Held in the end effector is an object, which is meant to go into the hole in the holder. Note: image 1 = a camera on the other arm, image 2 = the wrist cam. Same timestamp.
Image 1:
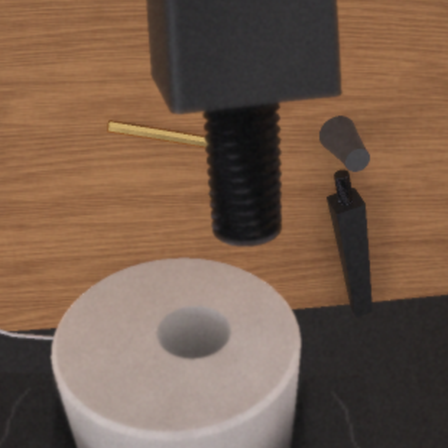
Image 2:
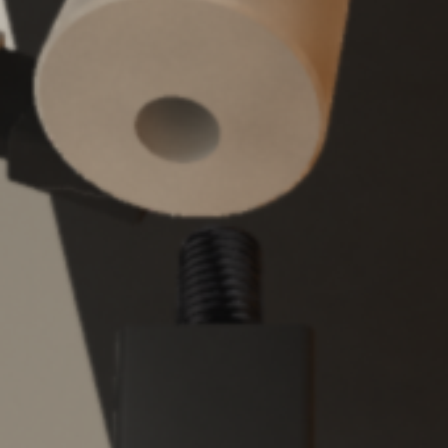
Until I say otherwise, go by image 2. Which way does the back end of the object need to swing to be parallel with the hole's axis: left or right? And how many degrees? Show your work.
Tip at [220, 251]
20 mm back along its center line: [218, 378]
If it were straight, that would be at [190, 377]
The difference has a component of 27.1 px right
At about 9.22 px/mm, that's 27.1 / 9.22 = 2.9 mm
Its back end leans asin(2.9 / 20) = 8° that way, so its tip points left
Answer: 8° left
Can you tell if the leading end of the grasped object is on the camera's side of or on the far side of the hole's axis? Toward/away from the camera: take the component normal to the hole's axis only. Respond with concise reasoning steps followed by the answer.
Image 2: tip at [220, 251], hole at [177, 130]
Image 1: tip at [247, 230], hole at [193, 331]
Let g be the gap along the axis, d the offset away from image 2's camera, and s the offset to the right in image 2
s ≈ 8.8 mm
In image 2 it looks 12.5 mm out along the axis: 0.64 g + 0.77 d - 0.04 s = 12.5
In image 1 it looks 8.4 mm across the axis (right is positive): 0.99 d + 0.1 s = 8.4
Solving: g = 10.9 mm, d = 7.6 mm
Answer: far side
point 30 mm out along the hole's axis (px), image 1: [179, 141]
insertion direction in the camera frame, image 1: [0.06, 0.77, 0.63]
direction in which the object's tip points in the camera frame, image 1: [0.08, 0.85, 0.51]
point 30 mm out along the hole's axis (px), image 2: [123, 306]
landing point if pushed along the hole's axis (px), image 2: [234, 192]
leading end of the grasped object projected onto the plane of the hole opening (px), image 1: [247, 289]
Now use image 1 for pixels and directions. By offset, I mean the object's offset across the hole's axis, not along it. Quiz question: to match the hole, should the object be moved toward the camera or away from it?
Toward it
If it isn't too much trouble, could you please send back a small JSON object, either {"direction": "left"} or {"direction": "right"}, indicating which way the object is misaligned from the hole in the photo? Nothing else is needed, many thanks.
{"direction": "right"}
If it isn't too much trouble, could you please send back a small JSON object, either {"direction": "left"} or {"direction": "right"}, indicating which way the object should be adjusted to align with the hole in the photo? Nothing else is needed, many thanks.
{"direction": "left"}
